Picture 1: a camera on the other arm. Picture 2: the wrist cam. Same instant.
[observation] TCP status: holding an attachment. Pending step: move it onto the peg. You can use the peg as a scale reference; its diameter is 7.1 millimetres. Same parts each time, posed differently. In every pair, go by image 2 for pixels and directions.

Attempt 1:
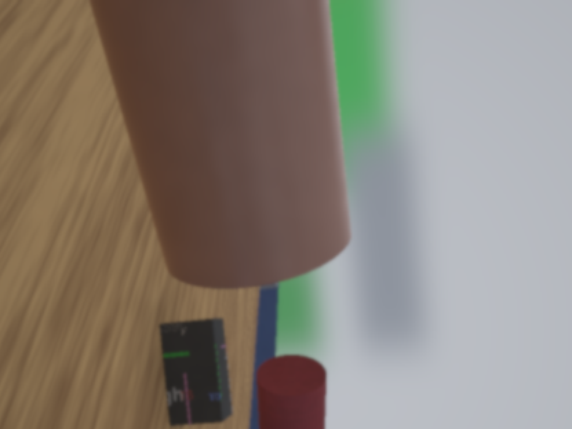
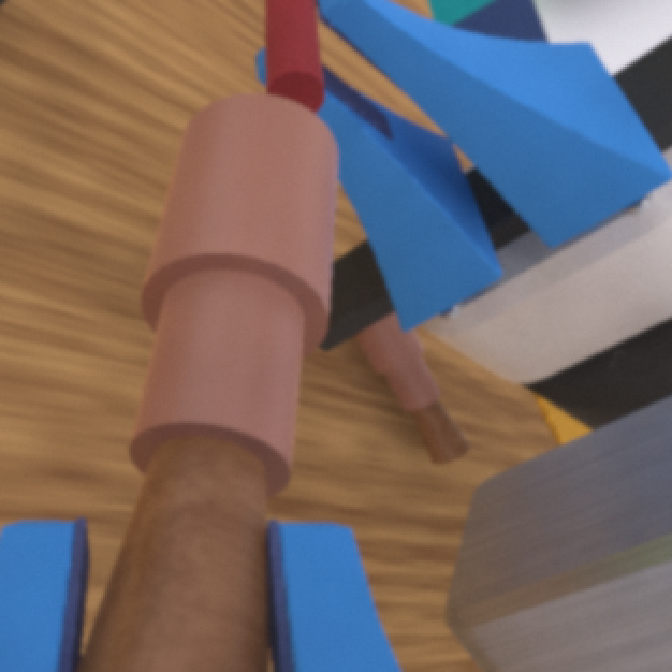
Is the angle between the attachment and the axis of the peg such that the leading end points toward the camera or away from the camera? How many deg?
Toward, 5°
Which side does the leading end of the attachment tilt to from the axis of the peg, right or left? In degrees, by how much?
Right, 6°
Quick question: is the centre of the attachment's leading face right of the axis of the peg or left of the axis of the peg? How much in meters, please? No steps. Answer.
Left, 0.0044 m

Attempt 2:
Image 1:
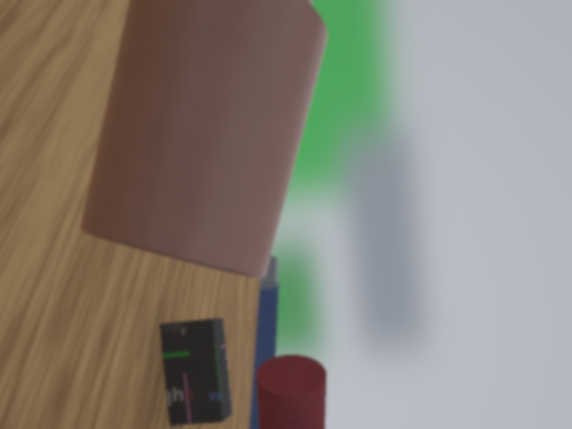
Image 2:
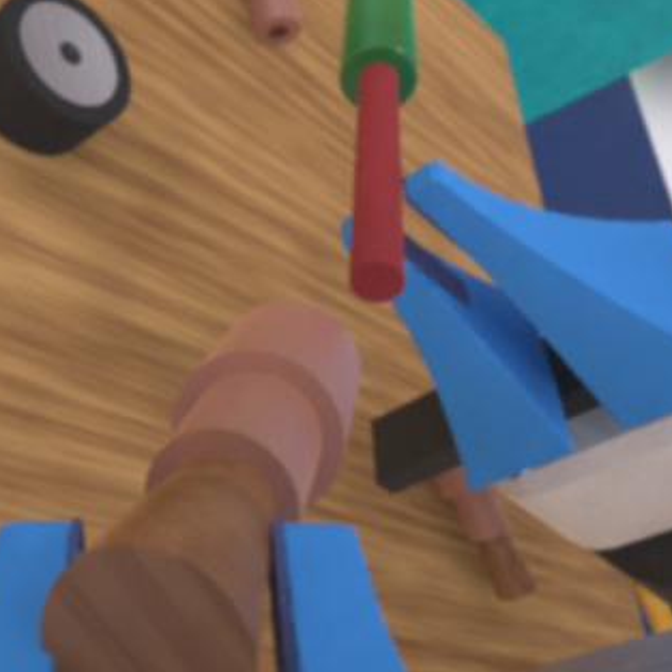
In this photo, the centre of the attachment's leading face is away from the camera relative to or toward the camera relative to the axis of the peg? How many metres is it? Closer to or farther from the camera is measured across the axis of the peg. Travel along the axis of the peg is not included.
Away, 0.0053 m
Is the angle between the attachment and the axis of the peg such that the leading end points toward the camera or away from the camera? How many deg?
Away, 28°
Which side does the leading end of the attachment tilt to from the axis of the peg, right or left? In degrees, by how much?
Right, 5°
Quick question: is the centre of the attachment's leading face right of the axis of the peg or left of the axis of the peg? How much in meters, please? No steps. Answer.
Left, 0.0101 m

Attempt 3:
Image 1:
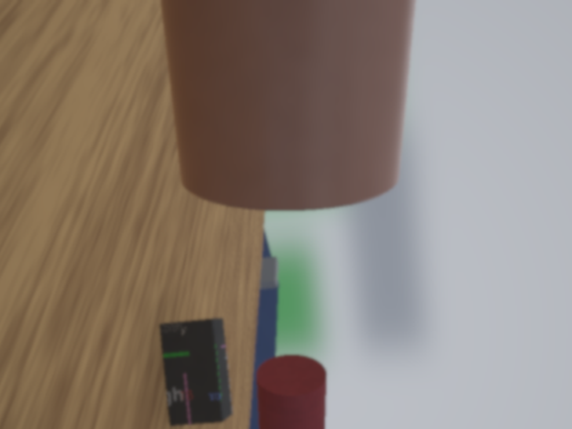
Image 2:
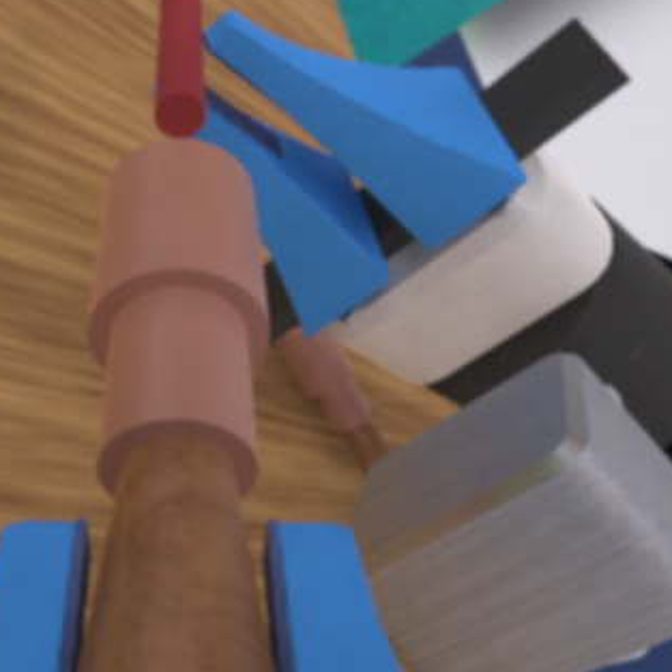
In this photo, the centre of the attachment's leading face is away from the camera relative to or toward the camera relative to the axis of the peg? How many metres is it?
0.0000 m
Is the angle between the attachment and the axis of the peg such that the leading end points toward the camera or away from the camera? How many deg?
0°
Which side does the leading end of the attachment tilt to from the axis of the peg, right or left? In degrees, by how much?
0°
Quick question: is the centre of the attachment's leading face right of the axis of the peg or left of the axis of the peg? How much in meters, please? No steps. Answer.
0.0000 m
